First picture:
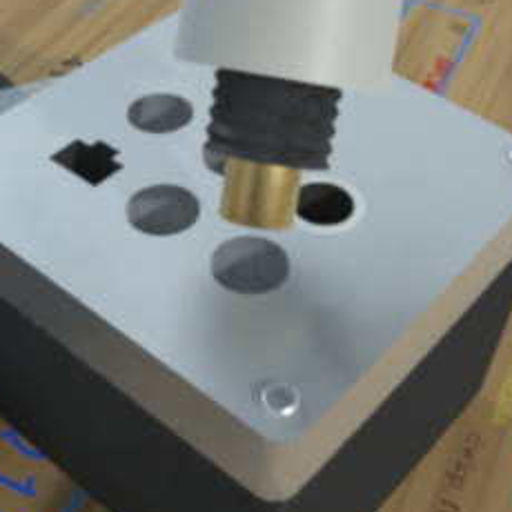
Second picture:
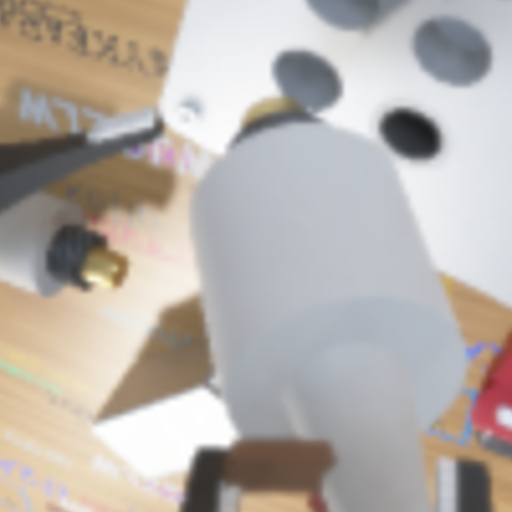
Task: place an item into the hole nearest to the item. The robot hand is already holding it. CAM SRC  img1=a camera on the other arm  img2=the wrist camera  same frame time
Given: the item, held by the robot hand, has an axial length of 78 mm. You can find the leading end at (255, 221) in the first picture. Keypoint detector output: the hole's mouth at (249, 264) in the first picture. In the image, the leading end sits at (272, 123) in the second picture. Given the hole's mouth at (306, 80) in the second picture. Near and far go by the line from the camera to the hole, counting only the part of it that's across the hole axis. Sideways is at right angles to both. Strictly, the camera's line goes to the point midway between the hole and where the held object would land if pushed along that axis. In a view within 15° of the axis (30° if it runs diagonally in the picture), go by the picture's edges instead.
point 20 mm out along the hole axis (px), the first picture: (253, 163)
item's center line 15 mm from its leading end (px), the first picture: (272, 117)
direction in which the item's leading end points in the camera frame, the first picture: [-0.15, 0.92, 0.36]
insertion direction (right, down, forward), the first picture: [0.03, 0.59, 0.81]
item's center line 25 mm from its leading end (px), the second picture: (302, 230)
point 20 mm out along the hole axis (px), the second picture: (251, 159)
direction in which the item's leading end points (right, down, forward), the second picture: [-0.22, -0.52, 0.82]
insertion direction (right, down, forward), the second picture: [0.36, -0.55, 0.75]
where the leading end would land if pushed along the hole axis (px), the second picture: (300, 83)
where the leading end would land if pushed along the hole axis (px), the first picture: (253, 271)

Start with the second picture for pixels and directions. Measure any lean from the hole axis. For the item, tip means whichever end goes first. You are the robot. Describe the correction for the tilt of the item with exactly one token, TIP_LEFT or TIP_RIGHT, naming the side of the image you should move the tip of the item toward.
TIP_RIGHT

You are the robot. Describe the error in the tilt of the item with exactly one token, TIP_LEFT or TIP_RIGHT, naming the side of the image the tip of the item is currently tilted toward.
TIP_LEFT

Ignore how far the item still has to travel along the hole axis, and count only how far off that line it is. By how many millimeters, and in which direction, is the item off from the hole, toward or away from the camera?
1.4 mm away from the camera

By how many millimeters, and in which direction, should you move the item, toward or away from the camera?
1.4 mm toward the camera

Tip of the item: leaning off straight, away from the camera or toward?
Away

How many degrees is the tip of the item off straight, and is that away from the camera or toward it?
21°, away from the camera
